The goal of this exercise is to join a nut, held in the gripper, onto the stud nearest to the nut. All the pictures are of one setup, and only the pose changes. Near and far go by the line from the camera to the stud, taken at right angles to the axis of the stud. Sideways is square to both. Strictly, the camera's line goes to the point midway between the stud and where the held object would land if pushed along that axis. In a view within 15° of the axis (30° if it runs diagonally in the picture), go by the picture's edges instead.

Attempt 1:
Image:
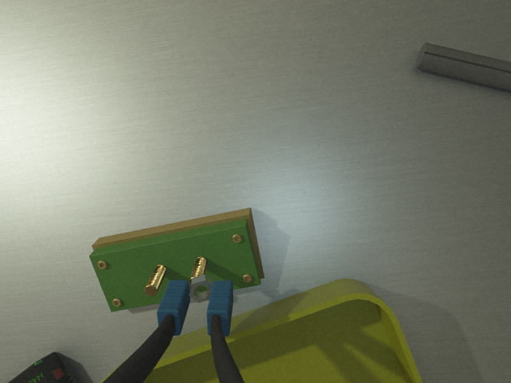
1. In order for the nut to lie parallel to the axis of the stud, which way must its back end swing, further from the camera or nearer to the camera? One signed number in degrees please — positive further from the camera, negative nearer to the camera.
4

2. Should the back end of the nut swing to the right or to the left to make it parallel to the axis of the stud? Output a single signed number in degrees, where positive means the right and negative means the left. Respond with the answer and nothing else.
-10

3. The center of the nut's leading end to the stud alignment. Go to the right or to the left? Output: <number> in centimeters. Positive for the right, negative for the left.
-0.28

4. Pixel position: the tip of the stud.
[195, 282]

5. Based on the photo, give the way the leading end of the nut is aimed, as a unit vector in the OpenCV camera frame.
[-0.17, -0.30, 0.94]

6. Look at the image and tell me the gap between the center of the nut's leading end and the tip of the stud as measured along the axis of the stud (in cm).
0.39 cm

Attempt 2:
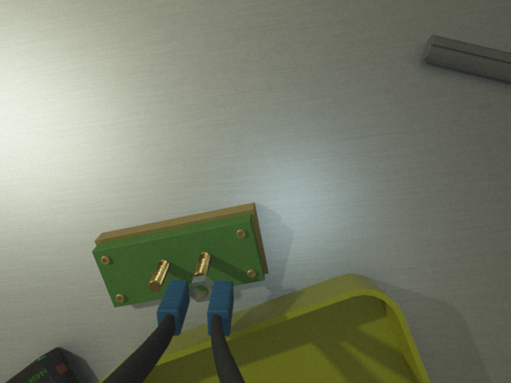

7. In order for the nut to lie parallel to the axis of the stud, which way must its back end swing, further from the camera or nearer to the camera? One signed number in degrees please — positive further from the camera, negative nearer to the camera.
0

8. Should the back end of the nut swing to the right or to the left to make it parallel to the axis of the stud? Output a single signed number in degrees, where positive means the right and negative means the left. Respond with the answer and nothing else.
0

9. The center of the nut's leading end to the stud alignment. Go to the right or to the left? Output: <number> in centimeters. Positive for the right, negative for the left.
-0.20

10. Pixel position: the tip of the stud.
[199, 278]

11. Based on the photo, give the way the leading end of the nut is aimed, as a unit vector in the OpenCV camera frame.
[0.02, -0.33, 0.94]

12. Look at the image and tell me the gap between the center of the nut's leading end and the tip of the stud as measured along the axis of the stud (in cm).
0.34 cm

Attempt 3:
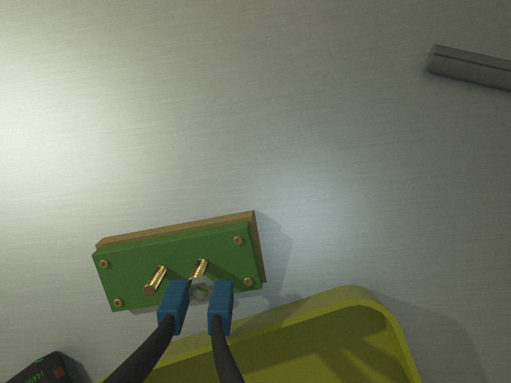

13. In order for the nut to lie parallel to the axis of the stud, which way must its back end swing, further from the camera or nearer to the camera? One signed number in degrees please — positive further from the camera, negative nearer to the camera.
-6

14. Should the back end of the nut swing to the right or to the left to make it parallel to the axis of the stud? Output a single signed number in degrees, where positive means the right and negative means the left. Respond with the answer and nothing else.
-5

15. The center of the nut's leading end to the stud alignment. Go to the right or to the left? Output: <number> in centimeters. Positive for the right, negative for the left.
-0.36

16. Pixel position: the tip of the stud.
[193, 283]

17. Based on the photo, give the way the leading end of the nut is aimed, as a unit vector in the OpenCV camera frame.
[0.03, -0.42, 0.91]

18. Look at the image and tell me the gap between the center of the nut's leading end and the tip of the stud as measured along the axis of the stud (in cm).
0.19 cm

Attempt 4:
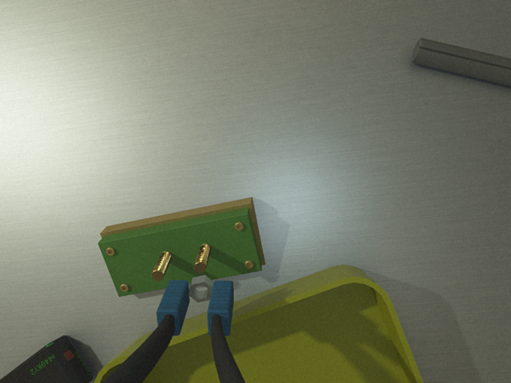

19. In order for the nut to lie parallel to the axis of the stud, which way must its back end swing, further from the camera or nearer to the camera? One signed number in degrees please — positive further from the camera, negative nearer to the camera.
-3

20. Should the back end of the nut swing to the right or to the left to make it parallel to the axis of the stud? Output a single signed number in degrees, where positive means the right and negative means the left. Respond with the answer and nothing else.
-5

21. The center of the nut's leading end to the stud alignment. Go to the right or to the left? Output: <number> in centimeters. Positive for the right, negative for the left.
-0.29

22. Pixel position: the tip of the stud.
[199, 267]

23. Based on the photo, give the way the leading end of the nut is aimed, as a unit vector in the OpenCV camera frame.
[-0.05, -0.39, 0.92]

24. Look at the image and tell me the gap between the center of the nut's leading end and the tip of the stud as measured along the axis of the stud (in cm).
1.40 cm

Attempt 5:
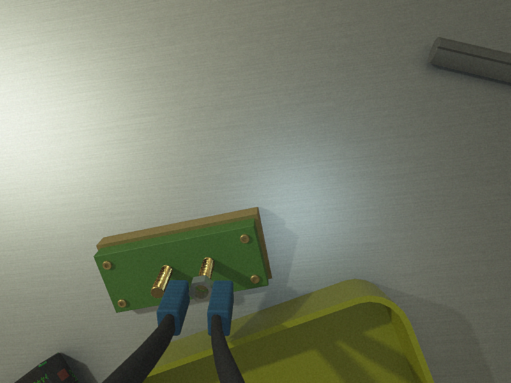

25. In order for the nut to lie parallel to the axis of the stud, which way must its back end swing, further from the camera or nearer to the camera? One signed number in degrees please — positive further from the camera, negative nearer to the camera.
0

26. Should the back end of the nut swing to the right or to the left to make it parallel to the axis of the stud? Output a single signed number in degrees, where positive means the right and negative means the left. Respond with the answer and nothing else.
0

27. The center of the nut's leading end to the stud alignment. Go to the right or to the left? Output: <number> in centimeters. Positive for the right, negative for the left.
0.00

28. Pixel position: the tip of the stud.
[202, 284]

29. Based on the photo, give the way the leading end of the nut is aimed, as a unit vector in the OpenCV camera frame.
[0.02, -0.33, 0.94]

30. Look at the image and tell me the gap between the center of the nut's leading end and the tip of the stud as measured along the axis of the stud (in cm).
0.05 cm

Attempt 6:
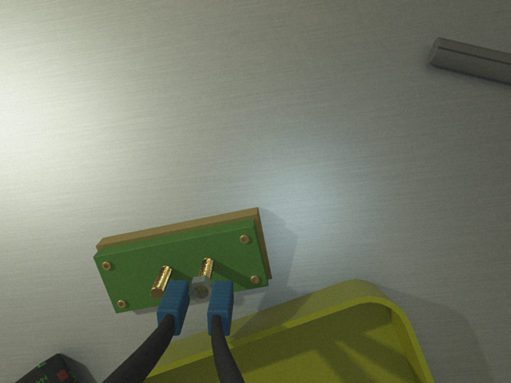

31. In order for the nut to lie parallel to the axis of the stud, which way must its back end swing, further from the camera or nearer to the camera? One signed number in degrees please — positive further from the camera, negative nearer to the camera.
0

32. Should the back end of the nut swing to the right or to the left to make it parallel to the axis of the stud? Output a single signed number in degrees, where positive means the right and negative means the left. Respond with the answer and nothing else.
0

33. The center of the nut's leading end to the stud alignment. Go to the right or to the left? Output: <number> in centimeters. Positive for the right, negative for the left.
0.00

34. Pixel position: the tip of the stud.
[202, 284]

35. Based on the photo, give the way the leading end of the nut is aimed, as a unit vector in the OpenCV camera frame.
[0.02, -0.33, 0.94]

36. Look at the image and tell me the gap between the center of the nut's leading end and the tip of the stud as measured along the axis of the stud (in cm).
0.02 cm

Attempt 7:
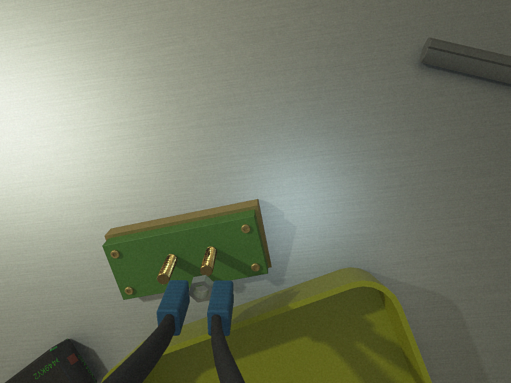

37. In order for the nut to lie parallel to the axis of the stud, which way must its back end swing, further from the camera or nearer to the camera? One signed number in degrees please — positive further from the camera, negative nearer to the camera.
0

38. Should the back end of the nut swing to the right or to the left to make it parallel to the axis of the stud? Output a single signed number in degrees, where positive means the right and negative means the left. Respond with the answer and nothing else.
0

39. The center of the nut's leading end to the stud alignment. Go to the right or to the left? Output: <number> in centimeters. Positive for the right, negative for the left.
0.00

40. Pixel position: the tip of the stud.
[206, 271]

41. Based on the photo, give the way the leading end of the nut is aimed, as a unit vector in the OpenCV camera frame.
[0.02, -0.33, 0.94]

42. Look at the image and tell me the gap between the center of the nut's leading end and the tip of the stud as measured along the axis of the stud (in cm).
1.12 cm

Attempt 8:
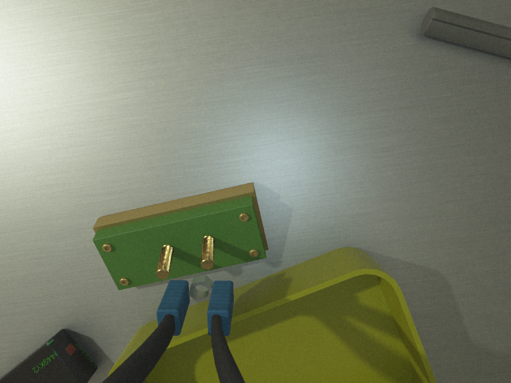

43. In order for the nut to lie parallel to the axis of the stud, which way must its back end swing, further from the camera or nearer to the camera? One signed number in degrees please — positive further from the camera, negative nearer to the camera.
8

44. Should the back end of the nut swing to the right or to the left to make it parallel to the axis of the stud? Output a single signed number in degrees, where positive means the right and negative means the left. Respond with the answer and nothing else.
6

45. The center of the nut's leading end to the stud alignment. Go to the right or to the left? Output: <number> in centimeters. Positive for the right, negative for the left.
0.14

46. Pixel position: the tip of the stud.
[207, 264]

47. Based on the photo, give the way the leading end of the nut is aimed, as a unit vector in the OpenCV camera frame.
[0.02, -0.33, 0.94]

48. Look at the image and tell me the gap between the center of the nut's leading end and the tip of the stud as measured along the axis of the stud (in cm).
0.93 cm
